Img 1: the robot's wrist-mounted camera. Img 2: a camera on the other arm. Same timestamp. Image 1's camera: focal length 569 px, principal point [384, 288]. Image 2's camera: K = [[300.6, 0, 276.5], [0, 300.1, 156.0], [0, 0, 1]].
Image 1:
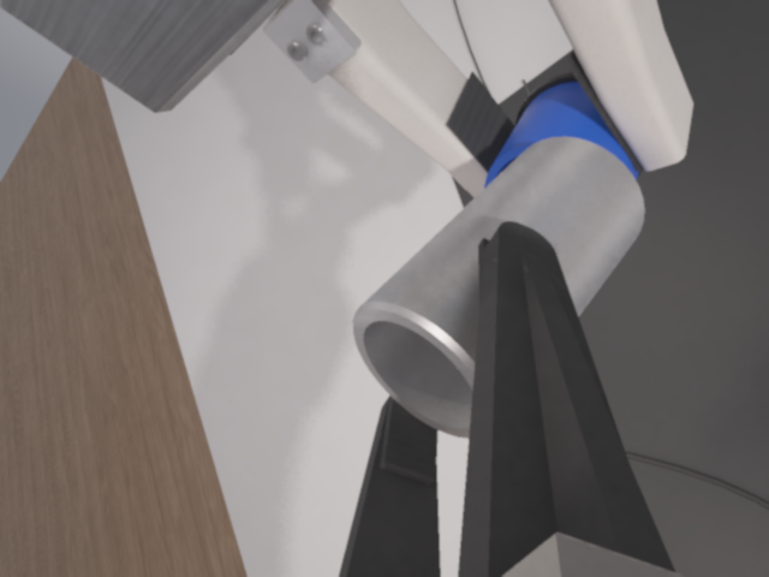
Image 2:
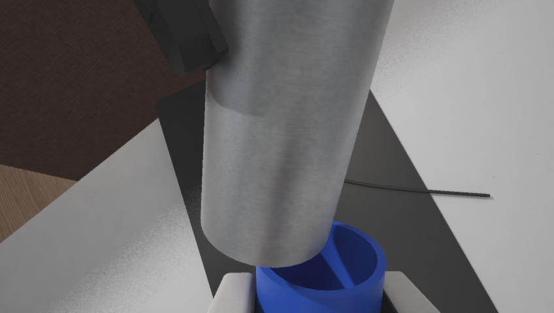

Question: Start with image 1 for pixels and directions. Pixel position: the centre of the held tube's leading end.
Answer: [573, 201]
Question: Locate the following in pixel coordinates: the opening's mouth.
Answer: [549, 203]
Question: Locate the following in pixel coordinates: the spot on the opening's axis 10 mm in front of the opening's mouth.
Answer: [536, 231]
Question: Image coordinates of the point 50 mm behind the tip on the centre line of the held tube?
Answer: [424, 368]
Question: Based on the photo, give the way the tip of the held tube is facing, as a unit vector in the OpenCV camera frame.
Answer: [0.63, -0.60, 0.50]
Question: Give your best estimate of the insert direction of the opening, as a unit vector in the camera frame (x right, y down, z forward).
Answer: [0.46, -0.70, 0.55]
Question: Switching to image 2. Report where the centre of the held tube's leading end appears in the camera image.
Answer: [265, 218]
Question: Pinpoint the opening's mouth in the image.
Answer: [319, 250]
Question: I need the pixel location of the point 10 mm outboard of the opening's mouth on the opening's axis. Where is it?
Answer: [320, 215]
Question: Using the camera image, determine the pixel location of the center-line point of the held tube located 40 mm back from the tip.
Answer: [296, 22]
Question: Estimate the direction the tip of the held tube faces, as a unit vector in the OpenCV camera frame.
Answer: [-0.14, 0.89, 0.43]
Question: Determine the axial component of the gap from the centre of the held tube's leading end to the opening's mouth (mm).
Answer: 12.8 mm
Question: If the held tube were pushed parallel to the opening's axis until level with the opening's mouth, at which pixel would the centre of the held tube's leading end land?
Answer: [266, 267]
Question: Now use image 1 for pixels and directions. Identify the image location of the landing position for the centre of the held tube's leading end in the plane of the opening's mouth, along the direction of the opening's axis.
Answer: [589, 164]
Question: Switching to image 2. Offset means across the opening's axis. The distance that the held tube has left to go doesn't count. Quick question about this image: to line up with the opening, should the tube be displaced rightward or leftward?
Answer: It should be displaced rightward.
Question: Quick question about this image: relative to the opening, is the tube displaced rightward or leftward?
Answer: It's displaced leftward.
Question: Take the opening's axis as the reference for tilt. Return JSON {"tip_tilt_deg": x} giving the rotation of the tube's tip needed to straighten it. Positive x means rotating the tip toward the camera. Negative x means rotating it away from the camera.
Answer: {"tip_tilt_deg": 8}
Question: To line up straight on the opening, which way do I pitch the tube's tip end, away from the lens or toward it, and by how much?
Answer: Toward the lens, 8°
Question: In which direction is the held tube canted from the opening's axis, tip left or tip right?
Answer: left
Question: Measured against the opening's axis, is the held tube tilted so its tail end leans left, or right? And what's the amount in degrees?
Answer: right, 9°
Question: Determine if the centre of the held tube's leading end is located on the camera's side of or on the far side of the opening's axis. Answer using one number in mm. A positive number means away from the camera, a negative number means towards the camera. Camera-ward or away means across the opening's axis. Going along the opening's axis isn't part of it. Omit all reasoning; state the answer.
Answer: -7.5
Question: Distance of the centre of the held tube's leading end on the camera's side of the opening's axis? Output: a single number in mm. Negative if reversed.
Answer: 7.5
